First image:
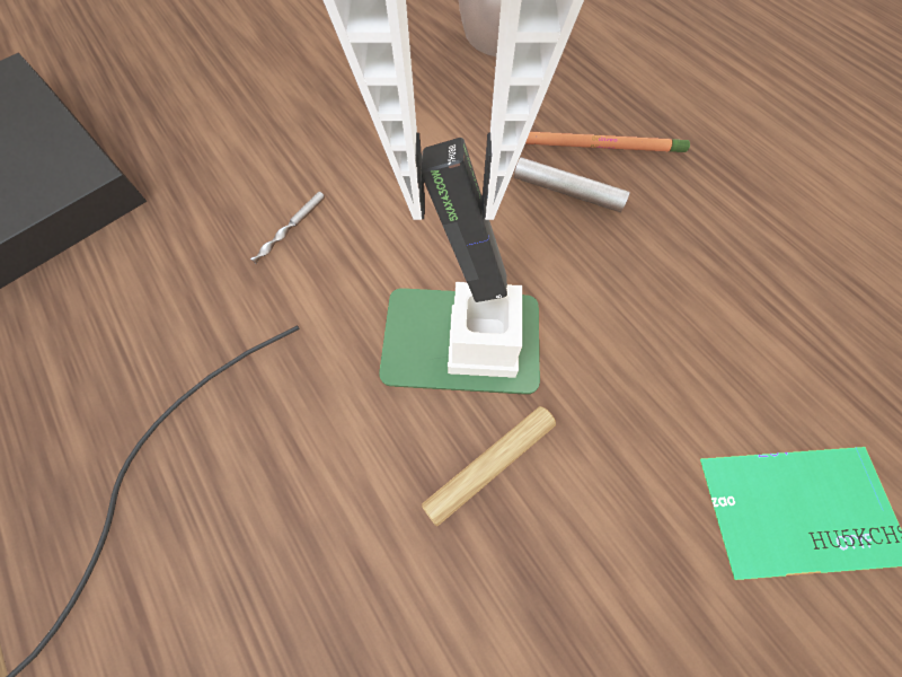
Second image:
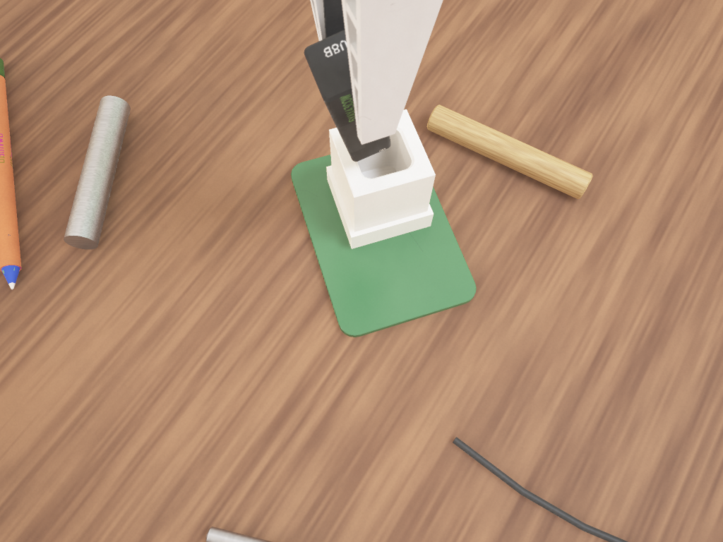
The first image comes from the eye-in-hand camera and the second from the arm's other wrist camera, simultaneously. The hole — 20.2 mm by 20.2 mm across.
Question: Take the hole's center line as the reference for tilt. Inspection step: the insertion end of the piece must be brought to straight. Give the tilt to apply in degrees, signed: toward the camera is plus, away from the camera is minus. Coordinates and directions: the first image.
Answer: -10.3°

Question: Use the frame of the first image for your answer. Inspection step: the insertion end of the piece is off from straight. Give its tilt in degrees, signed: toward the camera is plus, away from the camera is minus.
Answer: 10.3°

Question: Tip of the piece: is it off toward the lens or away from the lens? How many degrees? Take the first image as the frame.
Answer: Toward the lens, 10.3°

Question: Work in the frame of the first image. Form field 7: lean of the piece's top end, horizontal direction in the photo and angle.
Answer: Left, 19.9°

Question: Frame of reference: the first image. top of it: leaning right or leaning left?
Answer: left

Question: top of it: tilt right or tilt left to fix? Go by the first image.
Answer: right

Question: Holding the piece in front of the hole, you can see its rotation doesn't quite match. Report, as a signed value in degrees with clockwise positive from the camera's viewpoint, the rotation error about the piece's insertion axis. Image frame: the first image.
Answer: -3.5 degrees

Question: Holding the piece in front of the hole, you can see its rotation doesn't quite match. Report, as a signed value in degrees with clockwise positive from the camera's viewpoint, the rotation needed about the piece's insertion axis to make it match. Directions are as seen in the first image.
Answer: +3.5 degrees

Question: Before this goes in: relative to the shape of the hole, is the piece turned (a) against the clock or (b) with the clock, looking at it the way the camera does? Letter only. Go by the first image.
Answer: a

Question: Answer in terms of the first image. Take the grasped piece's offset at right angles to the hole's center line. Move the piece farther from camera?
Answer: No
